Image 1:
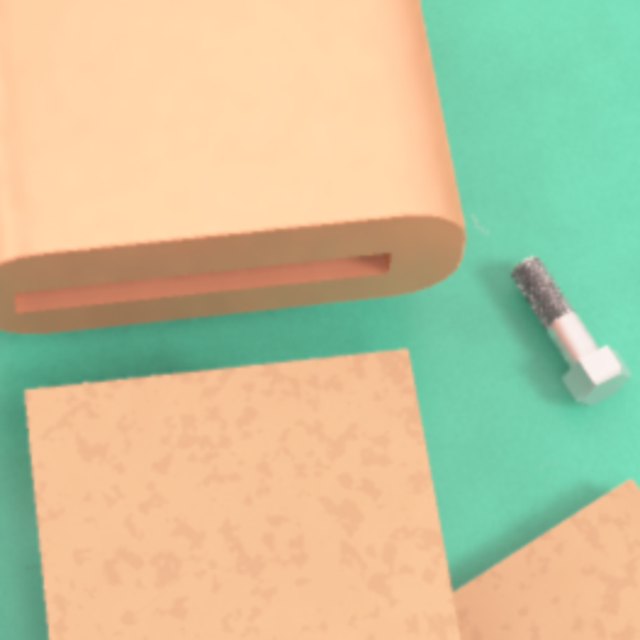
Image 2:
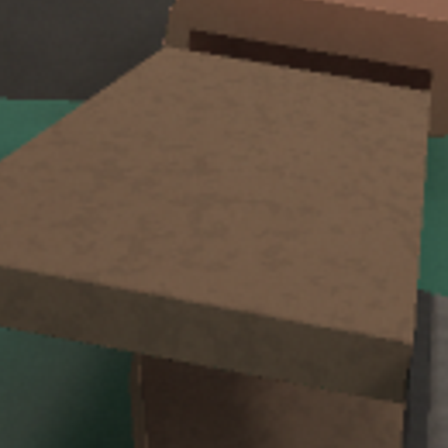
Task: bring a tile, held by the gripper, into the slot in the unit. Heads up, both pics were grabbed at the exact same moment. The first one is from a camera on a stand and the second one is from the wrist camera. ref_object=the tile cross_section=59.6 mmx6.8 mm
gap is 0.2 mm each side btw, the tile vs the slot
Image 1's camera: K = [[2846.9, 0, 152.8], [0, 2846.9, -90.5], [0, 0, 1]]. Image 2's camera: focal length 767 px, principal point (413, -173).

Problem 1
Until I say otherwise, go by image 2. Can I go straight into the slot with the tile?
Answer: Yes. It's lined up and straight, so push it straight in.
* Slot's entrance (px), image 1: (203, 282)
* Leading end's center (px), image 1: (216, 378)
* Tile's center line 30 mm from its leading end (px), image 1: (242, 562)
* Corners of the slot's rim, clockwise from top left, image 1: (14, 292), (391, 252), (388, 273), (16, 312)
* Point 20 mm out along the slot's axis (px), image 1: (219, 398)
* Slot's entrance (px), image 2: (308, 64)
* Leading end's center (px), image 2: (294, 84)
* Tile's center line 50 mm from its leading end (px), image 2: (230, 182)
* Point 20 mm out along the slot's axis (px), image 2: (291, 89)
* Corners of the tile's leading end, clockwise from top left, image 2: (165, 46), (430, 92), (426, 123), (160, 76)
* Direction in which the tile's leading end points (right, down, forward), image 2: [0.04, 0.03, 1.00]
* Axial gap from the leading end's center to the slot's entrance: 17 mm
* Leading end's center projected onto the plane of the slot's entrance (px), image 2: (308, 64)
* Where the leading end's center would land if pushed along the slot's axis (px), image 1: (203, 282)
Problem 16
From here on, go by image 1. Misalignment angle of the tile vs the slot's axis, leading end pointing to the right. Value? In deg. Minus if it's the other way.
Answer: 0
